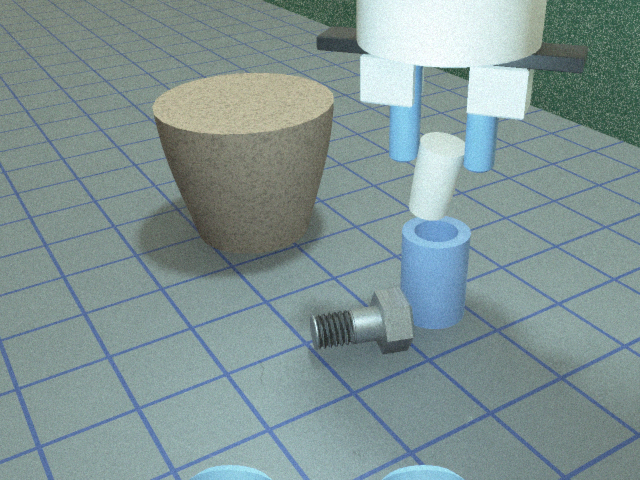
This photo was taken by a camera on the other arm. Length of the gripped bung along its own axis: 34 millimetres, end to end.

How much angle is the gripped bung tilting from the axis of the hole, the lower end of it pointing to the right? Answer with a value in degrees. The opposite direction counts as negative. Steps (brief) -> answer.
Lower end at (427, 209)
30 mm back along its center line: (442, 153)
If it were straight, that would be at (430, 148)
The difference has a component of 11.9 px to the right
At about 2.32 px/mm, that's 11.9 / 2.32 = 5.1 mm
Its tail end leans asin(5.1 / 30) = 10° that way, so its lower end points to the left
So: -10

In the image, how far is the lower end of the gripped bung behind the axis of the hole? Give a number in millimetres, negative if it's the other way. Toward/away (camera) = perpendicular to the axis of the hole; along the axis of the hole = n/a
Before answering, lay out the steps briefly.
Lower end at (427, 209), hole at (436, 231)
Gap along the axis ≈ 9.4 mm
Pushed straight in, it lands at (426, 227)
Its miss has a component of 3.4 px away from the viewer
Scale that way ≈ 1.05 px/mm
Offset = 3.4 / 1.05 = 3.2 mm
So: 3.2

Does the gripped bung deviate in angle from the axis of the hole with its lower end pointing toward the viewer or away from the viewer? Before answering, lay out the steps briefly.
Lower end at (427, 209)
30 mm back along its center line: (442, 153)
If it were straight, that would be at (430, 148)
The difference has a component of 2.9 px toward the viewer
At about 0.91 px/mm, that's 2.9 / 0.91 = 3.2 mm
Its tail end leans asin(3.2 / 30) = 6° that way, so its lower end points away from the viewer
So: away

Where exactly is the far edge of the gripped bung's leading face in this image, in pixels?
(428, 198)

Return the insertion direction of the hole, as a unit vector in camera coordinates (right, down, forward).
[0.02, 0.87, 0.49]

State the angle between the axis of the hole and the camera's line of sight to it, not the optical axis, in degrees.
61

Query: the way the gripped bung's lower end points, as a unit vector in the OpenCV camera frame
[-0.13, 0.79, 0.60]

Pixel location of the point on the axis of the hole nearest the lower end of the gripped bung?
(437, 212)

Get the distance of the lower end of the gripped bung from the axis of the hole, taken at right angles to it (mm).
5.6
